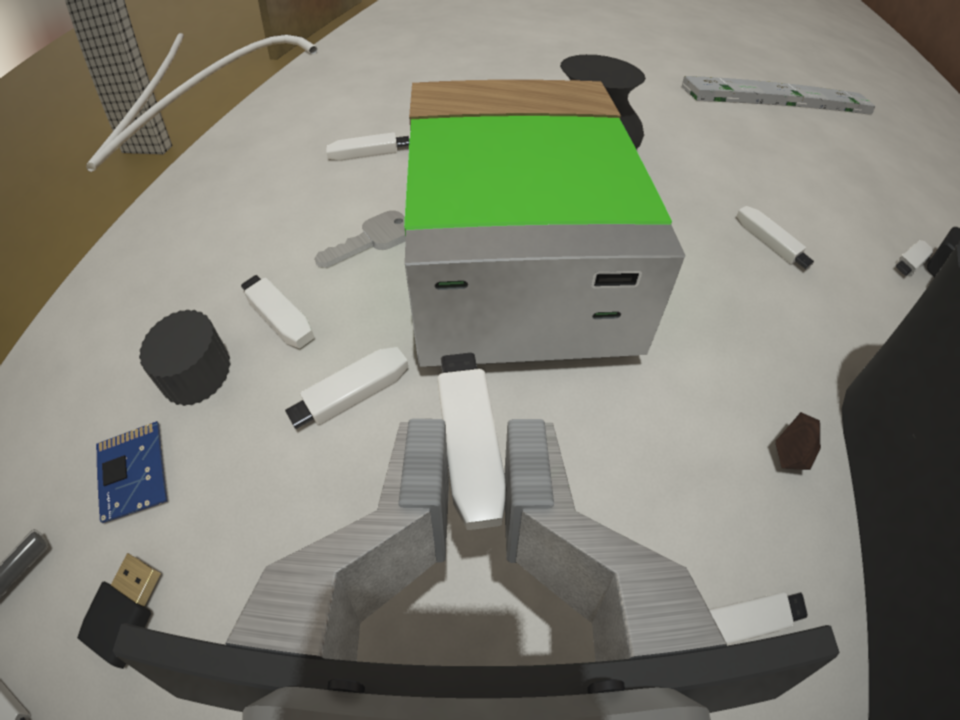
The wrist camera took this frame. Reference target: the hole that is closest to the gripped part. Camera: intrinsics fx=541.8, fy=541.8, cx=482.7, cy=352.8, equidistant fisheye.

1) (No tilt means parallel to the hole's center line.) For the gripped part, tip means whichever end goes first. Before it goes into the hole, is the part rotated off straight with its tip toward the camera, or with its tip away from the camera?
It's rotated with its tip away from the camera.

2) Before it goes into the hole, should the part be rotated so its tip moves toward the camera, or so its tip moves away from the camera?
It should be rotated so its tip moves toward the camera.

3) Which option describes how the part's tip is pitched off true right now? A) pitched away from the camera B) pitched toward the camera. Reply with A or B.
A

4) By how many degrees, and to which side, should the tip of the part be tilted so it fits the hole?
4° to the right

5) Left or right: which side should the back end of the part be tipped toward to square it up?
Left

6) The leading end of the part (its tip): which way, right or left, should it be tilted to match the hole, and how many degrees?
Right, 4°

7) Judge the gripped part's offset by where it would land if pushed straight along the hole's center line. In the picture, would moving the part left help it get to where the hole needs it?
Yes

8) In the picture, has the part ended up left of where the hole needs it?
No
